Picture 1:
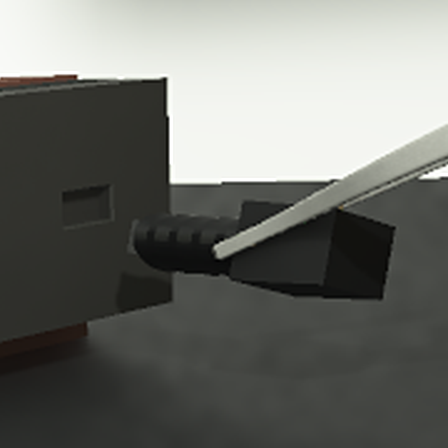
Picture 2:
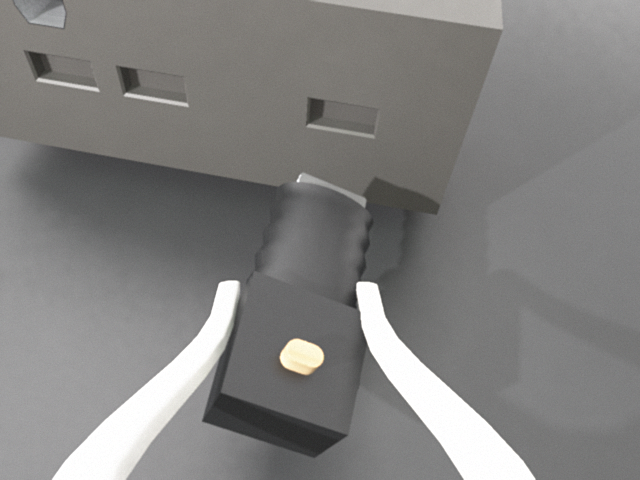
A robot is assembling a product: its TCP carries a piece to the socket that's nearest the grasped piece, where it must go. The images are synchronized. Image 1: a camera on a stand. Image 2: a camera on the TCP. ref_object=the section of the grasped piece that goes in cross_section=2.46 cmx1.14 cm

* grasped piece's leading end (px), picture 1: (151, 242)
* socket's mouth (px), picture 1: (88, 206)
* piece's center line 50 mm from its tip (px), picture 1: (269, 249)
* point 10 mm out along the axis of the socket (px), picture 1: (109, 207)
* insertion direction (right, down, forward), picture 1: [-0.64, -0.15, 0.75]
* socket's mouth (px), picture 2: (342, 118)
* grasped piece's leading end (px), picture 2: (328, 194)
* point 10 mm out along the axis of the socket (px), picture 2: (337, 135)
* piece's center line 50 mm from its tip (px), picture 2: (299, 314)
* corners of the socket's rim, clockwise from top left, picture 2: (310, 99), (377, 110), (373, 136), (308, 125)
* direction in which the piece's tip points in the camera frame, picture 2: [0.19, -0.76, 0.62]
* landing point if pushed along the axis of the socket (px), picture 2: (341, 142)
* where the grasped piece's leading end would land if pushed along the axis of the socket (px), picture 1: (91, 238)
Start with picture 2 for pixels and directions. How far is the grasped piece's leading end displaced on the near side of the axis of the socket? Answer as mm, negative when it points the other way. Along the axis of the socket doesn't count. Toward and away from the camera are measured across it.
-11.3
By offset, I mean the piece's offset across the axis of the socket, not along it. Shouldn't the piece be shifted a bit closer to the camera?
Yes
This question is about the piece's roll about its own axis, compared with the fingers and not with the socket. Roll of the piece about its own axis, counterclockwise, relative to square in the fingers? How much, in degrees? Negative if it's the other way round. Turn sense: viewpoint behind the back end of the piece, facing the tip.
-19
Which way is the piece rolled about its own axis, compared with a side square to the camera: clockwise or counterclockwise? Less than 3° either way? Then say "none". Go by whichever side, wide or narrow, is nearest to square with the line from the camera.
clockwise
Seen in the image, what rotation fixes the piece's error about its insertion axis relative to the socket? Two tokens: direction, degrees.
anticlockwise 17
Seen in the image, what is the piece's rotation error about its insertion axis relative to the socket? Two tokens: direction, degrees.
clockwise 17
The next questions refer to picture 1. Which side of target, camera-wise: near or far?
Far.
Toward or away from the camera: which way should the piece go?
Toward the camera
